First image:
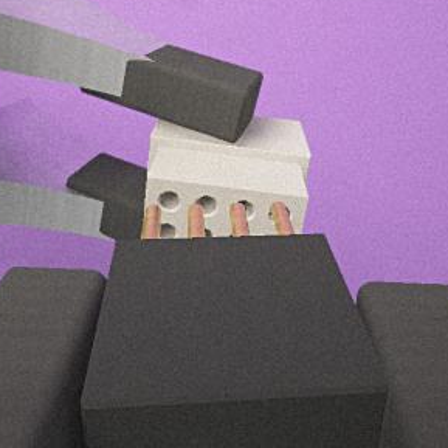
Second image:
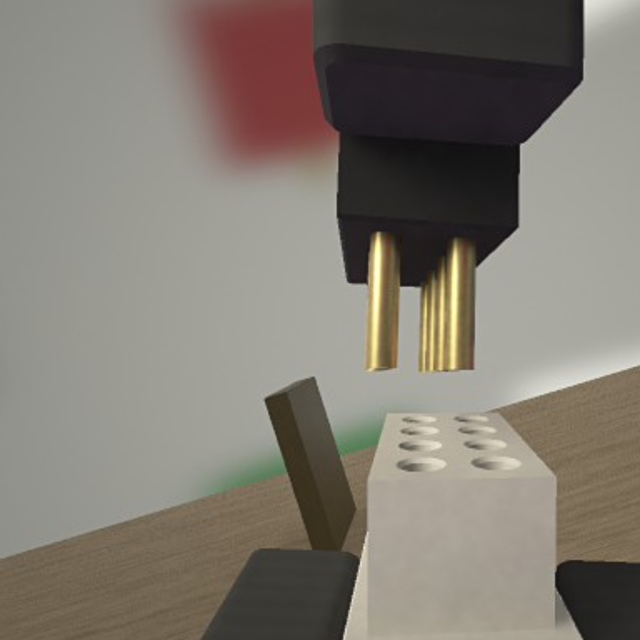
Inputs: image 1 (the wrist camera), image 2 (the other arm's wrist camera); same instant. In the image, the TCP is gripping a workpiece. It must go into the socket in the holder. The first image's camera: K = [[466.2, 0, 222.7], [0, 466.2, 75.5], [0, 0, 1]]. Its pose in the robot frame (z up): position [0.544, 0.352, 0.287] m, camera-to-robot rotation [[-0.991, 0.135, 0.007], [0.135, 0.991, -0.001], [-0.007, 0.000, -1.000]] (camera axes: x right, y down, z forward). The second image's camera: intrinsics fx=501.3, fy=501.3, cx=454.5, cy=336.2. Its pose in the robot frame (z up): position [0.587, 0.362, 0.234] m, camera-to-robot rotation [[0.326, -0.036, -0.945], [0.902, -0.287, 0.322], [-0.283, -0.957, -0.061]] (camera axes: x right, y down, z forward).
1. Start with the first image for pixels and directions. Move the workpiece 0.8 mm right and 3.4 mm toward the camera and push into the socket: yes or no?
No. That move goes the wrong way. Tilt the workpiece's back end 6° left, pivoting on its leading end. Turn it 6° clockwise, as seen from its back end. Move the workpiece 0.8 mm right and 3.4 mm away from the camera. Then push it straight in.
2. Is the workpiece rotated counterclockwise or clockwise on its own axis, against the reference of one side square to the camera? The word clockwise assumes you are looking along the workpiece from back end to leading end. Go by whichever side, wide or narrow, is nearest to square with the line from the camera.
Clockwise
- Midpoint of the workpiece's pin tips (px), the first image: (215, 227)
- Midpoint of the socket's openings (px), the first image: (222, 224)
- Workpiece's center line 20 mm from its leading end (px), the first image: (230, 378)
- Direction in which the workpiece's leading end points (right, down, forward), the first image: [-0.07, -0.32, 0.94]
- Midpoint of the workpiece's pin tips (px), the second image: (409, 370)
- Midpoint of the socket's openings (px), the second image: (450, 437)
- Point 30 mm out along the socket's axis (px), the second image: (452, 69)
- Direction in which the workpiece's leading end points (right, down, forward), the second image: [-0.02, 1.00, -0.08]
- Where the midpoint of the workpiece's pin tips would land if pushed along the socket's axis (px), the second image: (409, 440)
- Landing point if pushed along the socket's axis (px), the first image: (218, 202)
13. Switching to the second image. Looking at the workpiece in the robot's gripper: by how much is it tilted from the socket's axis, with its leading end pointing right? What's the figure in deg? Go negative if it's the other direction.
-1
